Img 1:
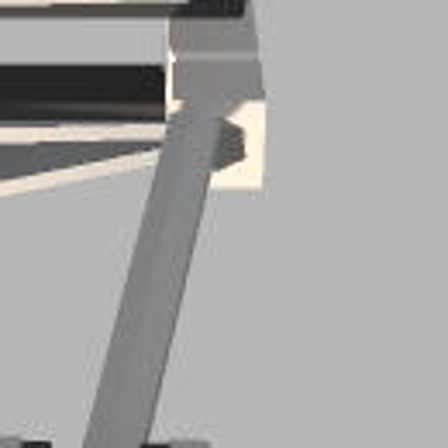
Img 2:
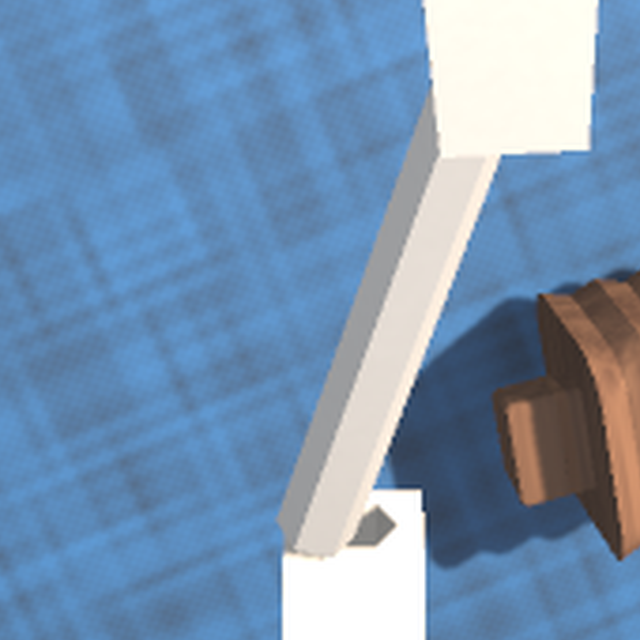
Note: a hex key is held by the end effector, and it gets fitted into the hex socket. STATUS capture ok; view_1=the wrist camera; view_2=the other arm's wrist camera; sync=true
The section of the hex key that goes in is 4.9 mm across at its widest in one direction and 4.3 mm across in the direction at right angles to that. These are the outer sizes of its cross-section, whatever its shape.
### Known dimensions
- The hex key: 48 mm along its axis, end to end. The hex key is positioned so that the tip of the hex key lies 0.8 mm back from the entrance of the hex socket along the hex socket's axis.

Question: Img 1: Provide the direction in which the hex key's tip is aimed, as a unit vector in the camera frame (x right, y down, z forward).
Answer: [0.24, -0.63, 0.74]
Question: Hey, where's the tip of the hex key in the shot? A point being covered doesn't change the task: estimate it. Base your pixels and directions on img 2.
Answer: [313, 531]
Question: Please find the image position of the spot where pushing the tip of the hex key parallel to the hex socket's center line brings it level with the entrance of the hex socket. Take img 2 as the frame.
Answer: [313, 542]
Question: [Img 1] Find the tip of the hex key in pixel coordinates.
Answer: [195, 124]
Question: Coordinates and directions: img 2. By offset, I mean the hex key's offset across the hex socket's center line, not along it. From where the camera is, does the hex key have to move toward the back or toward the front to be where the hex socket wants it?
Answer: back
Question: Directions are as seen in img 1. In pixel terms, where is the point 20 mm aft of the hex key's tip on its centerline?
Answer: [149, 308]
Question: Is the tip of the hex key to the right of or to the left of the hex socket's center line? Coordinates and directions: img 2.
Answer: left
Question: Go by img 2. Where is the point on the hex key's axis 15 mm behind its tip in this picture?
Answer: [379, 354]
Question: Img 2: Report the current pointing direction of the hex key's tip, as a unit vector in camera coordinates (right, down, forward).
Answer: [-0.25, 0.79, 0.56]
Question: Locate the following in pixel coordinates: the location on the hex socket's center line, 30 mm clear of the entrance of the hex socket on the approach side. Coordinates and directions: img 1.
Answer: [238, 363]
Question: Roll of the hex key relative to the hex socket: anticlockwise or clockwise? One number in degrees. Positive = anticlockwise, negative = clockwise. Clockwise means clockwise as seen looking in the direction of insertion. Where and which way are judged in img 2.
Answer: 0
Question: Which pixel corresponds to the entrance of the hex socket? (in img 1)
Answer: [217, 144]
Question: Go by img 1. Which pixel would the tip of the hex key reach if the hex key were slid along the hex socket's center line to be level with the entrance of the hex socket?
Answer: [195, 119]
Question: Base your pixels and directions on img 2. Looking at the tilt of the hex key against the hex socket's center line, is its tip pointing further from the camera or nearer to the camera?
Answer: further
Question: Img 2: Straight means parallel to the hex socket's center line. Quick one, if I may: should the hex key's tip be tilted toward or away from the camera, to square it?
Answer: Toward
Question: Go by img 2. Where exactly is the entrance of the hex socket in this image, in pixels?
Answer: [354, 524]
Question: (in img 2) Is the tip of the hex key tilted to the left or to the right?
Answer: The tip is tilted to the left.
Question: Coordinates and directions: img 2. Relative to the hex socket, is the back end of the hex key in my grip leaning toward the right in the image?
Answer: Yes
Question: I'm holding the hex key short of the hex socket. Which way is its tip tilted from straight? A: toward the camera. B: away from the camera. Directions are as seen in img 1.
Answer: A
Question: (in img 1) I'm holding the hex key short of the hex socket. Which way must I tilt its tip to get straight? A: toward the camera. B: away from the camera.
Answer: B
